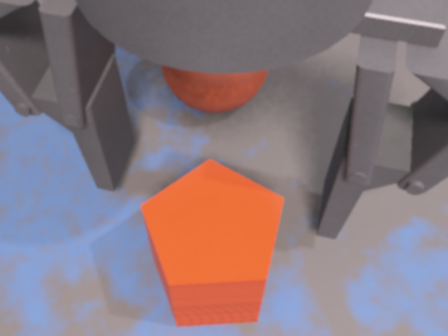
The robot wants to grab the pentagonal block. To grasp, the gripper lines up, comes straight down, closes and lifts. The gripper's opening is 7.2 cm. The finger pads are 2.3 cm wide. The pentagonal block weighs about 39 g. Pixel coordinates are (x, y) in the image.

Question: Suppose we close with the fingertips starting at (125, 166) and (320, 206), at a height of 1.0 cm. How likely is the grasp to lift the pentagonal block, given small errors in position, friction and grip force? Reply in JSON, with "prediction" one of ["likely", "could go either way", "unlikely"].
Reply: {"prediction": "unlikely"}
